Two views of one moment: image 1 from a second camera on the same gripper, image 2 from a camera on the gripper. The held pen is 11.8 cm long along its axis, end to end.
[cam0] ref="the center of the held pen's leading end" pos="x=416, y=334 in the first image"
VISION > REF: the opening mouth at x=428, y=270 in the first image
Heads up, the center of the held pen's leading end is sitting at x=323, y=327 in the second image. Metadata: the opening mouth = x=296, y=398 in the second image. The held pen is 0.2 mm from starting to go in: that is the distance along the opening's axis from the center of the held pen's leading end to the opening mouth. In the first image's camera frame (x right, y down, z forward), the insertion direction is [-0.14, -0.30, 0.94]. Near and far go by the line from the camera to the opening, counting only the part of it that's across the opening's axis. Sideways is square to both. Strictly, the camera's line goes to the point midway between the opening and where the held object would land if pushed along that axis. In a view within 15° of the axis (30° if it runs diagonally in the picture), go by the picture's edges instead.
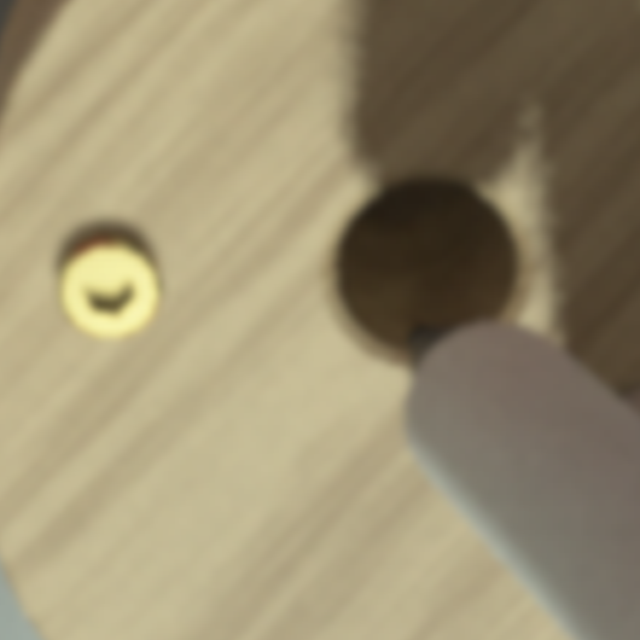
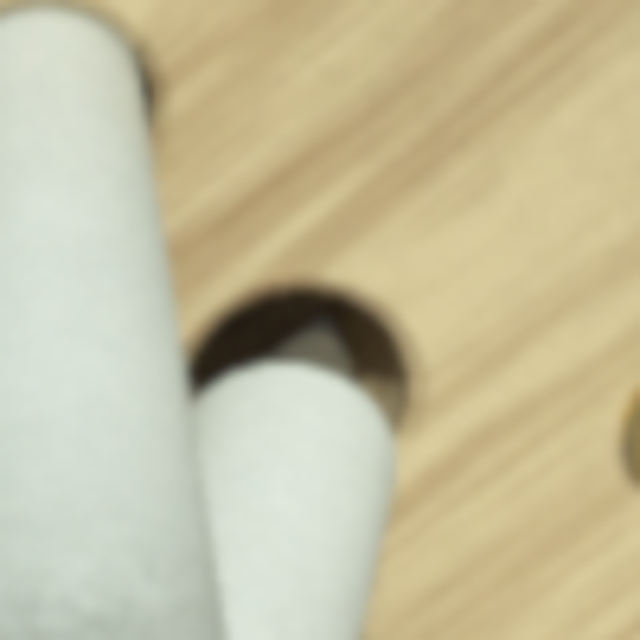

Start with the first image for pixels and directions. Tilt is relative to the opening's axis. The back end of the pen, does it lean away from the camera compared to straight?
No

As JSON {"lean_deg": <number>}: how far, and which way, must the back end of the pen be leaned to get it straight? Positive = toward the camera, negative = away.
{"lean_deg": -2}

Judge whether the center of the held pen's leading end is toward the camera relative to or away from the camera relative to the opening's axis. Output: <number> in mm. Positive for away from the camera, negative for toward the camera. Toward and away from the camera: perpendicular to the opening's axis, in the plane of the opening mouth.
+3.2

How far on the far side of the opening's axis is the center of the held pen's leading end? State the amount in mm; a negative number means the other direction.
+3.2

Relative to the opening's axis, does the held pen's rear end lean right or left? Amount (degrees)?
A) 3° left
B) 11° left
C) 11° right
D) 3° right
C

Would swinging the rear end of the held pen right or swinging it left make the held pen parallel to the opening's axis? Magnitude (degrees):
left, 11°

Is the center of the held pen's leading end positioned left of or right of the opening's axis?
left

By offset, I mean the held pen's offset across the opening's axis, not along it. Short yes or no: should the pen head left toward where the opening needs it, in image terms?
No
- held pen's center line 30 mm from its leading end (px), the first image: x=585, y=502
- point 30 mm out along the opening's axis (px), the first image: x=481, y=487
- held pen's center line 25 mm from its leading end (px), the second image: x=252, y=573
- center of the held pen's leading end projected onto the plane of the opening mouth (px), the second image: x=323, y=325
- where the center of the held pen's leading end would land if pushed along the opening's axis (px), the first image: x=415, y=333

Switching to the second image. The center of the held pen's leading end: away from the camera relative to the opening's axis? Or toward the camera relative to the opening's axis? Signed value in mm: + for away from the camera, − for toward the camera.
-2.9

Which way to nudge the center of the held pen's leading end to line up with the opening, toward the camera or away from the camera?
away
